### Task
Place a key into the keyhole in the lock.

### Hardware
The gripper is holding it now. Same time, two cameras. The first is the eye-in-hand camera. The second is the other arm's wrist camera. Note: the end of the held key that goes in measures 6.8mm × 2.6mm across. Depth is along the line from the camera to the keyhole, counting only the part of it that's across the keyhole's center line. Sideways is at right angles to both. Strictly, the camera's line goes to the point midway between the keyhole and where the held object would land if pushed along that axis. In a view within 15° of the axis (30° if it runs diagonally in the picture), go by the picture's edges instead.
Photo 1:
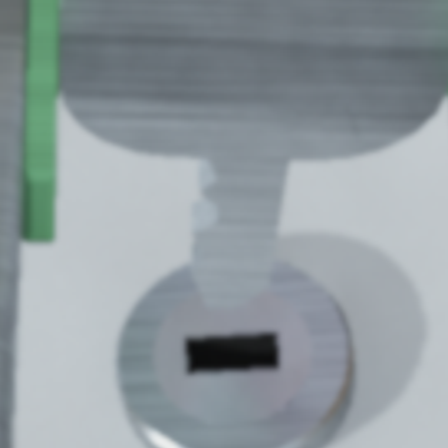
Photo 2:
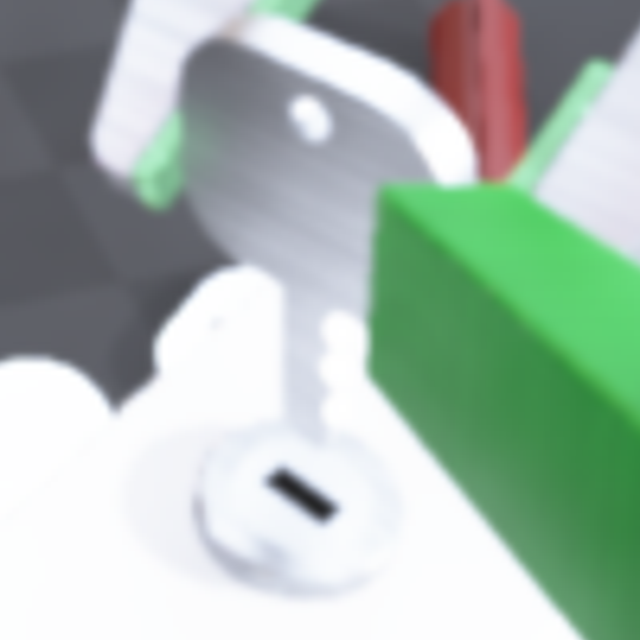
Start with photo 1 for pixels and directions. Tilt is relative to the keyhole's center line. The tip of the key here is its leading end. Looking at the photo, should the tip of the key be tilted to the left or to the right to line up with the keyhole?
To the right.
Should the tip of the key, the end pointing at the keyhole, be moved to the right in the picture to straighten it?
Yes
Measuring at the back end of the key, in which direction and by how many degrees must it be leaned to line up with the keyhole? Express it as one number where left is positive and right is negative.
+10°
